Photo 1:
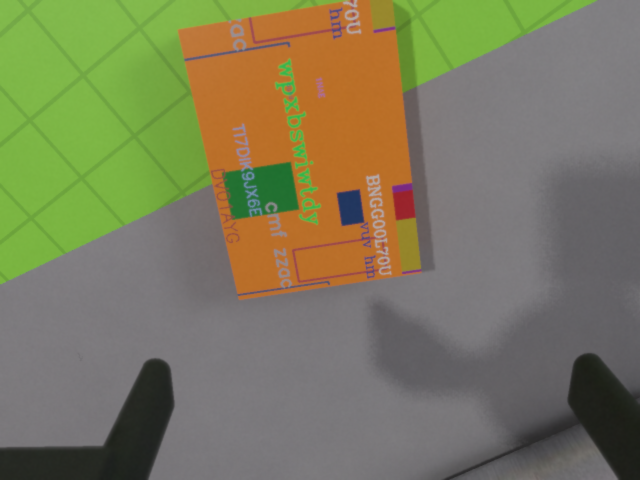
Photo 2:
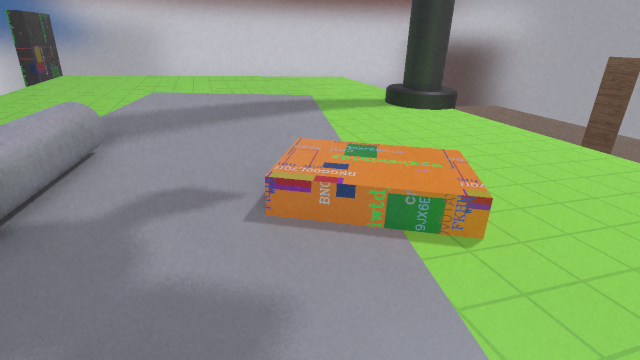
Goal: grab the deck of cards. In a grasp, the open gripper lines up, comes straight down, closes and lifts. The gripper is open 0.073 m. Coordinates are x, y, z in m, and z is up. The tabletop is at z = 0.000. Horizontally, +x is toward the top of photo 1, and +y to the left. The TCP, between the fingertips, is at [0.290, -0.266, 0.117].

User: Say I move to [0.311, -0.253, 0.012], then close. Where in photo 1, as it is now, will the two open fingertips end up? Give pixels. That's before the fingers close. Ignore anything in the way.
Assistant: [199, 154] and [415, 152]

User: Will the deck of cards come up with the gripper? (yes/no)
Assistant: yes

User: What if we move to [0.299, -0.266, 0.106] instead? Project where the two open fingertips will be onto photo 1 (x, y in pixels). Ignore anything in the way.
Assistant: [182, 313] and [552, 309]
